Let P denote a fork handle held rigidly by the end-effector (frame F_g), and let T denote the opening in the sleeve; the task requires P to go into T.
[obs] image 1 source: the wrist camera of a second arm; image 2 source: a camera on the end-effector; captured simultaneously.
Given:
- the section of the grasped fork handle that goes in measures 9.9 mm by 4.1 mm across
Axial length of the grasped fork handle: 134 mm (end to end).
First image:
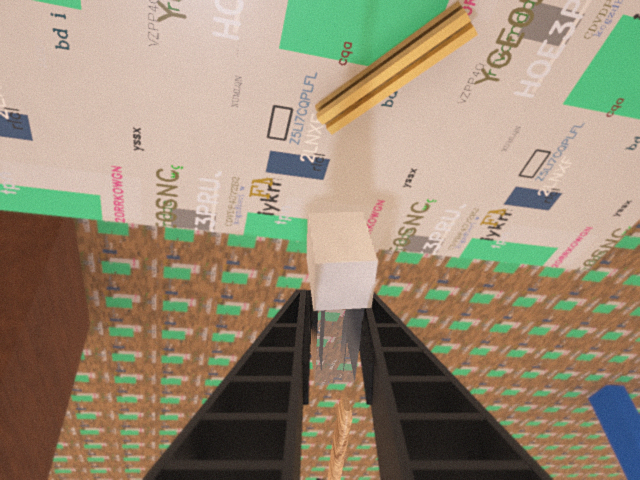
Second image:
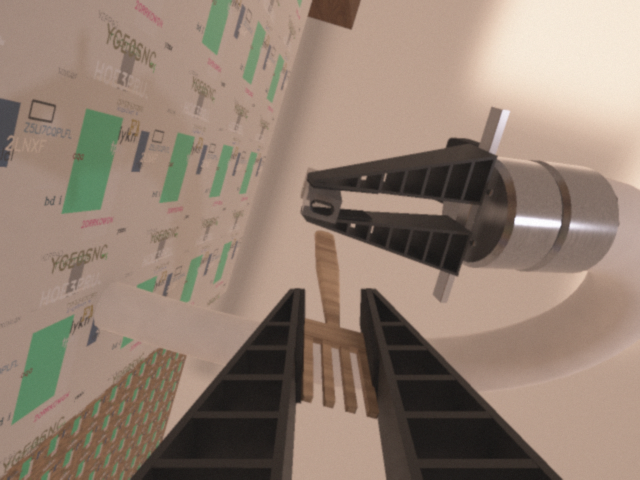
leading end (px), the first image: (346, 403)
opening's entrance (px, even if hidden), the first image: (331, 360)
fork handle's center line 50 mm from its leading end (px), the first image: (334, 472)
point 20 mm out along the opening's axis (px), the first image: (328, 395)
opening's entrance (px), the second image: (321, 207)
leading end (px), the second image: (324, 233)
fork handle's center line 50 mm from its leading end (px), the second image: (327, 271)
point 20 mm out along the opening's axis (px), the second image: (322, 219)
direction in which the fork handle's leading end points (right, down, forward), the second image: [-0.02, -0.31, 0.95]
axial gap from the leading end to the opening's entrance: 21.4 mm
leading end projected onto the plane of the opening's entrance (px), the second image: (323, 220)
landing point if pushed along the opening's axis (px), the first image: (351, 366)
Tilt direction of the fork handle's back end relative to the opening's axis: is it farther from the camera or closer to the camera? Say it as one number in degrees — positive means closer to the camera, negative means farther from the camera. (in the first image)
1
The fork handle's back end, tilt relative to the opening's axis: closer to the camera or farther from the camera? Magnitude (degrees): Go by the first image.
closer, 1 degree
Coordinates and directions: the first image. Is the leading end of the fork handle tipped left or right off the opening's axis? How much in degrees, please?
right, 2 degrees
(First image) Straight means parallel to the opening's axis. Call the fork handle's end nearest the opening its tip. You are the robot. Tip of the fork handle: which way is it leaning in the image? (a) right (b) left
a
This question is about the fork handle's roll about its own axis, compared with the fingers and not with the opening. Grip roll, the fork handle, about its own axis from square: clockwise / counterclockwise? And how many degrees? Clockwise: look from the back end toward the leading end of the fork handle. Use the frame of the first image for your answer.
clockwise, 17 degrees
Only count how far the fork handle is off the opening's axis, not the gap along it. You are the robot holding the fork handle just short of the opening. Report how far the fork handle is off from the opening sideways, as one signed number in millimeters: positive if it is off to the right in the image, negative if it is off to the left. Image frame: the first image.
+6.8 mm
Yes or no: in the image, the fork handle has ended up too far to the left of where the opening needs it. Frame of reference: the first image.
No
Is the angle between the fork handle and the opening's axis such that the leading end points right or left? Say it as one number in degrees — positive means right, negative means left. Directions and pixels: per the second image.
-1
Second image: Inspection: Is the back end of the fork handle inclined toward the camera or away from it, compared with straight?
The back end is inclined 2° toward the camera.
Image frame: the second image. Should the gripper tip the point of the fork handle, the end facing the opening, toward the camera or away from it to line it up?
Toward the camera
